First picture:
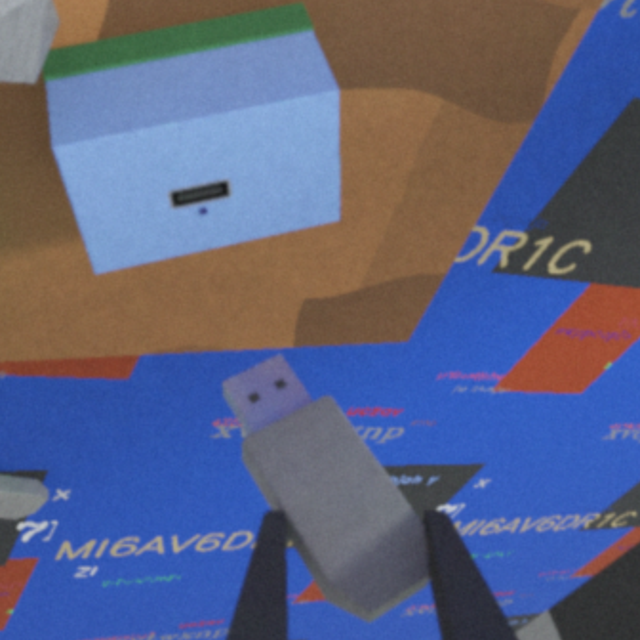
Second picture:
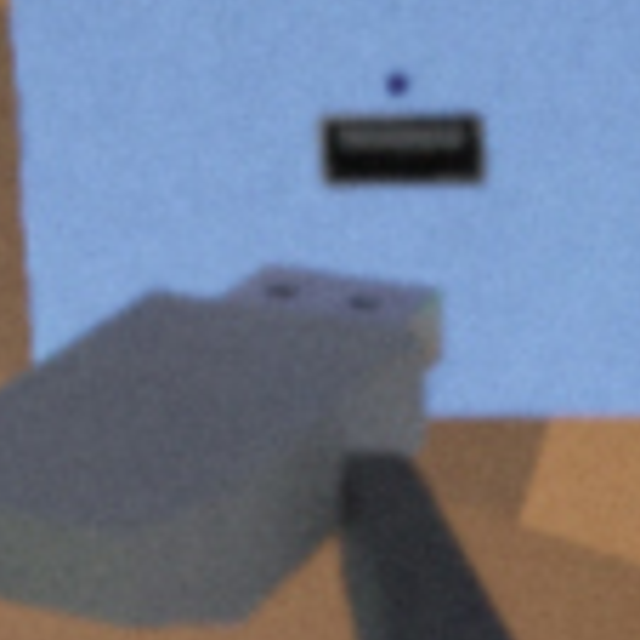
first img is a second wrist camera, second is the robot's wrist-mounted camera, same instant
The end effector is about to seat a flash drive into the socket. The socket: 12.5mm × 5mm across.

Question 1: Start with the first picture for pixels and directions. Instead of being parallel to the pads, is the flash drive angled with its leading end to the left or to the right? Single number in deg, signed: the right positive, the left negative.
-30.1
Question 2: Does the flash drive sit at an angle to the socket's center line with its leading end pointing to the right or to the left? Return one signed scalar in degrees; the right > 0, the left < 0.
-16.8
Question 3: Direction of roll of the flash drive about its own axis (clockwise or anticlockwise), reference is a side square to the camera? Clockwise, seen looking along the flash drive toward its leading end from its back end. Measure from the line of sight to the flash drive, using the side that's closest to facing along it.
Clockwise
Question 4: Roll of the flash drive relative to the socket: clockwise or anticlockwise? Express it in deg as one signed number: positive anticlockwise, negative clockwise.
-3.8
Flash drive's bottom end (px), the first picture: (251, 374)
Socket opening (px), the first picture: (200, 194)
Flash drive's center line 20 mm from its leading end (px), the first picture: (310, 463)
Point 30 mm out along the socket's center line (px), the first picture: (227, 304)
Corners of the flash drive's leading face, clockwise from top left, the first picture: (221, 381), (280, 352), (280, 366), (222, 395)
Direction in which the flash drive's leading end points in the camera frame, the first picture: [-0.51, -0.61, 0.61]
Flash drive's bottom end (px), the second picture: (354, 309)
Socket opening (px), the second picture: (401, 150)
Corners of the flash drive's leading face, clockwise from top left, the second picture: (265, 260), (446, 287), (446, 360), (266, 331)
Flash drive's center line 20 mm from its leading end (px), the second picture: (233, 405)
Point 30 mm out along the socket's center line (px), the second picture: (385, 247)
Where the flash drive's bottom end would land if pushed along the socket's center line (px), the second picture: (385, 147)
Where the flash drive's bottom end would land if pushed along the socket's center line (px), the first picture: (206, 193)
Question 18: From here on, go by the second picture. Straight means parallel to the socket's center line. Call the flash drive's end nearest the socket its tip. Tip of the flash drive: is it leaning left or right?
Right.
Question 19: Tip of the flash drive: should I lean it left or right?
Left.
